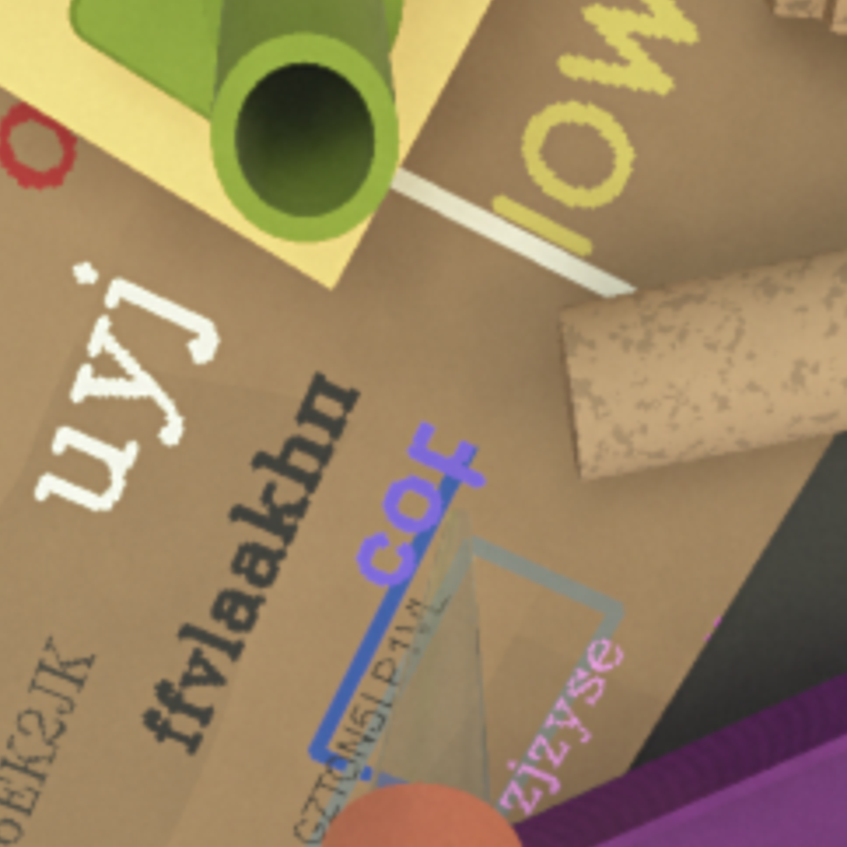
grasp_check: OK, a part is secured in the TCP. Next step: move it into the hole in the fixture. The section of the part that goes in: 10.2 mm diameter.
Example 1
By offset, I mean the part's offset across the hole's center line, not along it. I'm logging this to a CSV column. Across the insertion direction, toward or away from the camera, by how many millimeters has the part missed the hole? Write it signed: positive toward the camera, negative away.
-27.0
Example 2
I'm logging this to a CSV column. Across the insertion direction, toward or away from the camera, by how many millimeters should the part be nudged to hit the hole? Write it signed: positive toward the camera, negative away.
27.0
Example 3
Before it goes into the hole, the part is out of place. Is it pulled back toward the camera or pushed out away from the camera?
Pushed out
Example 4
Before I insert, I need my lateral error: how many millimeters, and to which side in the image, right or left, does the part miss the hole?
9.6 mm, right
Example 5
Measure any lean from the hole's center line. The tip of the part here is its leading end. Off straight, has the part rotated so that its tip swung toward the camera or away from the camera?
Toward the camera
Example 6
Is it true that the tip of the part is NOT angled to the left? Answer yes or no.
yes
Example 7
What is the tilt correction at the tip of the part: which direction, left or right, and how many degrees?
Left, 7.1°
